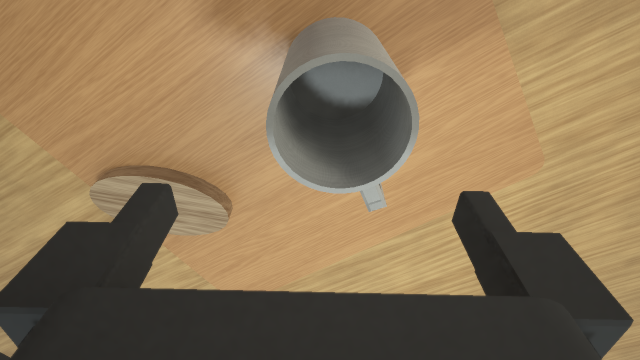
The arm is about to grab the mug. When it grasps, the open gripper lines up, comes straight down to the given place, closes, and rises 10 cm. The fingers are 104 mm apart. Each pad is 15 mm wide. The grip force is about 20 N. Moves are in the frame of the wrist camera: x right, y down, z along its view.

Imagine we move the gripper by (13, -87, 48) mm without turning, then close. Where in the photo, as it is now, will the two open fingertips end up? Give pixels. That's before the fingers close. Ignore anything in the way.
(240, 24) and (444, 30)

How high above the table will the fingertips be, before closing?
67 mm

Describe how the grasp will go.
It slips out as the fingers close.

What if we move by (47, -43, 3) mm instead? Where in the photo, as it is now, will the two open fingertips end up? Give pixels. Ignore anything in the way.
(302, 86) and (575, 93)

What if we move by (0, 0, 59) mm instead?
(221, 193) and (412, 198)

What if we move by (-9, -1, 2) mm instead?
(152, 196) and (428, 203)

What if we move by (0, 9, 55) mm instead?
(218, 211) and (414, 216)

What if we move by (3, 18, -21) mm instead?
(154, 263) and (491, 271)

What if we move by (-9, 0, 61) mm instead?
(205, 193) and (394, 198)
